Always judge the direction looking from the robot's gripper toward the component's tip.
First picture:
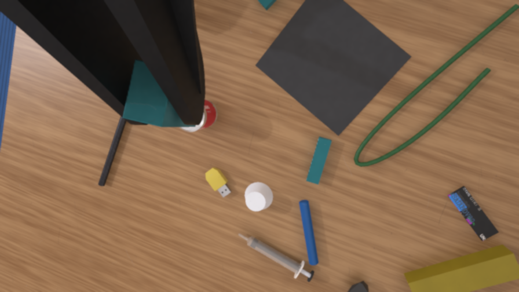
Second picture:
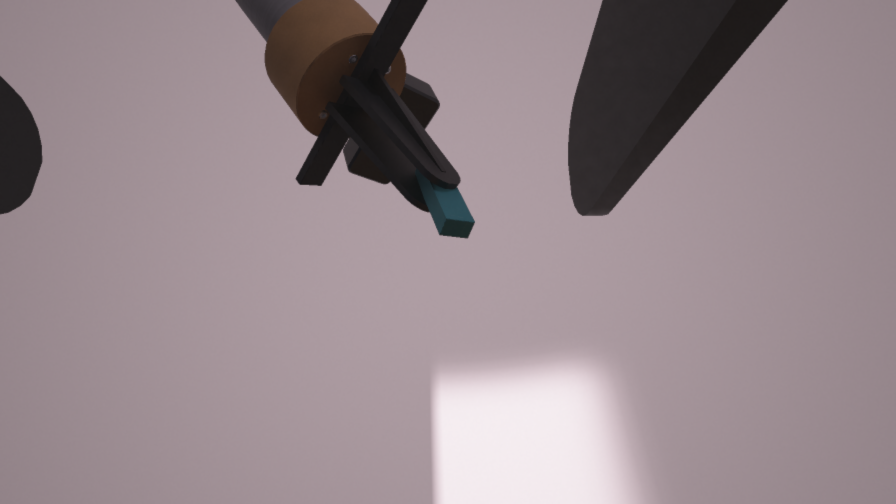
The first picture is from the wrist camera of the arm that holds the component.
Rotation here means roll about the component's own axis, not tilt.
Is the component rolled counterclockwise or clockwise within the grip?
Clockwise
